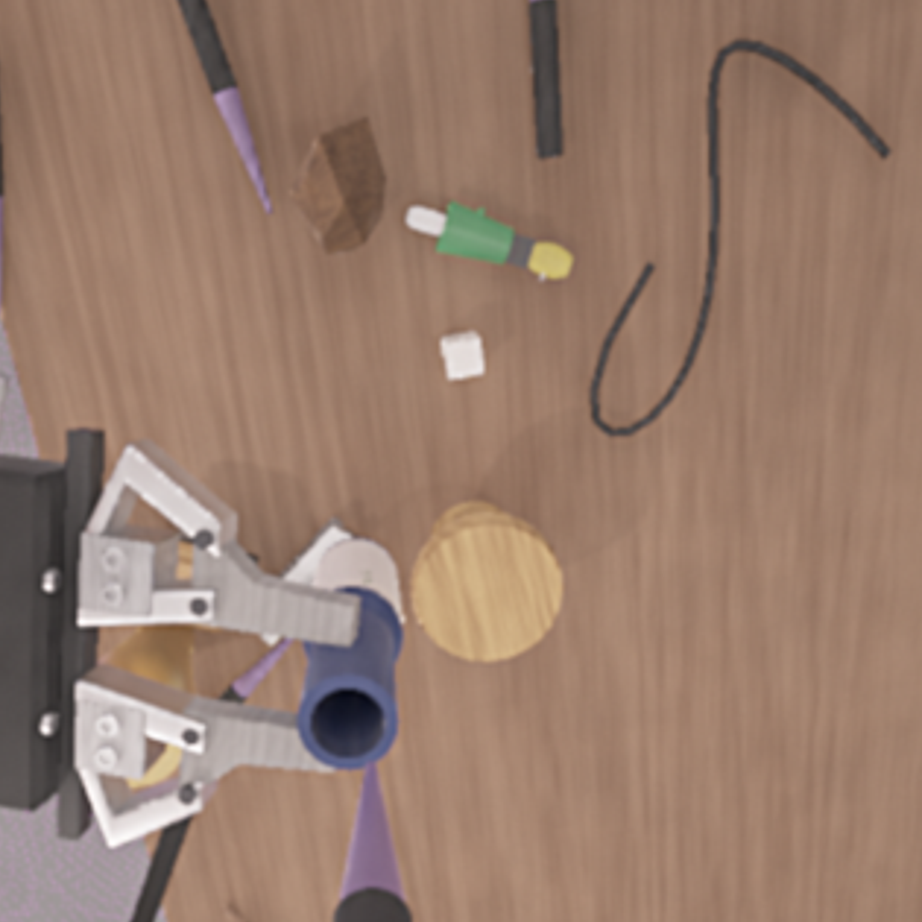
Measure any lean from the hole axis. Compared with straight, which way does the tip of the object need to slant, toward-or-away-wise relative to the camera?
Away from the camera
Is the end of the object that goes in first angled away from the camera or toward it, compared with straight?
toward
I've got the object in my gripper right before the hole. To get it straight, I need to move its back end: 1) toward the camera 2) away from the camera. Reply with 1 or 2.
1
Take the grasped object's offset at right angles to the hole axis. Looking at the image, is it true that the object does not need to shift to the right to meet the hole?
Yes
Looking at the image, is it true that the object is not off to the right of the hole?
No
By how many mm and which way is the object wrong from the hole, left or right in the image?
5.0 mm right
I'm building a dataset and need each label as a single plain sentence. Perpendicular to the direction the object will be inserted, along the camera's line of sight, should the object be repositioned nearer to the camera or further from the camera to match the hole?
It should be repositioned nearer to the camera.
